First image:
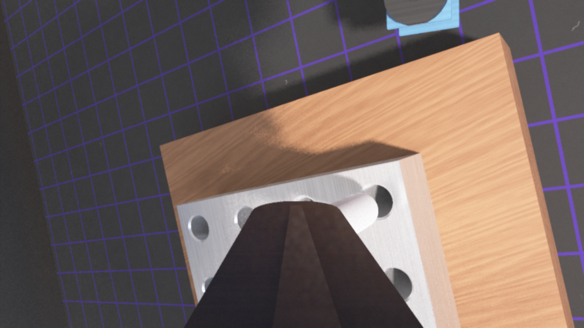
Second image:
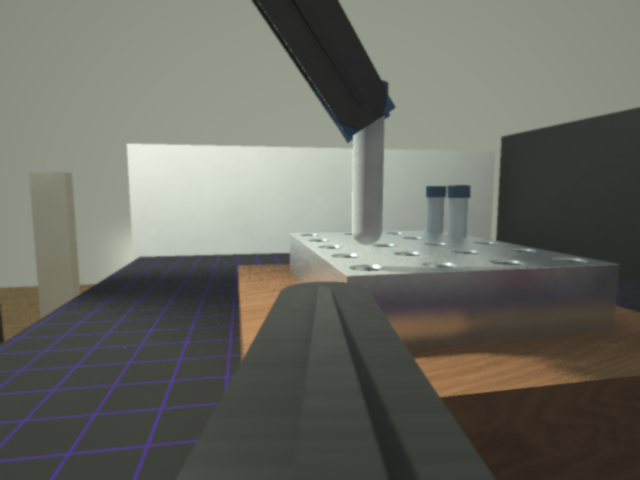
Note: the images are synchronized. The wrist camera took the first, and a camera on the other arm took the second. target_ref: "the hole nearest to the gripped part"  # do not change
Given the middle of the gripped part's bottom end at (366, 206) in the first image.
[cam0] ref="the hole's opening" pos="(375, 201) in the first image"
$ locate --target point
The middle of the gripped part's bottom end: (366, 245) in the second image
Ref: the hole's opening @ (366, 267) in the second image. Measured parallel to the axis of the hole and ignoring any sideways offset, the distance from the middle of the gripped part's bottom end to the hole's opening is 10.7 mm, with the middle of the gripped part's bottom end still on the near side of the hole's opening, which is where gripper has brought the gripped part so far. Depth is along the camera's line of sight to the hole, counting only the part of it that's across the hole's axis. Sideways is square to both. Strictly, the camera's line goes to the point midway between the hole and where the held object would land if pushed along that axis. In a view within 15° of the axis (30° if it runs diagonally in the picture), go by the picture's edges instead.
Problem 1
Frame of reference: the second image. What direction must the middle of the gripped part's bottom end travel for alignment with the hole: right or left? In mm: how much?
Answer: 0.2 mm right
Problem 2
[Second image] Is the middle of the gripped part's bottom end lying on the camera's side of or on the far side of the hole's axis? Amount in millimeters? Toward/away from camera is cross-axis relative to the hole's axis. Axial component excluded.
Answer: 0.0 mm
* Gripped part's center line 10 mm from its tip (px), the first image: (357, 211)
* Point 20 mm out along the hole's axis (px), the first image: (357, 211)
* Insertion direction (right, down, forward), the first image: [0.53, -0.11, 0.84]
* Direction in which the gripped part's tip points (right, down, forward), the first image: [0.53, -0.11, 0.84]
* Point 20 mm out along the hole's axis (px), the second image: (367, 225)
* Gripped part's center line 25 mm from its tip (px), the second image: (367, 191)
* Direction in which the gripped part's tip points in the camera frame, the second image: [0.00, 0.99, 0.12]
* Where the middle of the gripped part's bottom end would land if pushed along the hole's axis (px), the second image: (366, 267)
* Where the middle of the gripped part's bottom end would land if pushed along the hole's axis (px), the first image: (376, 201)
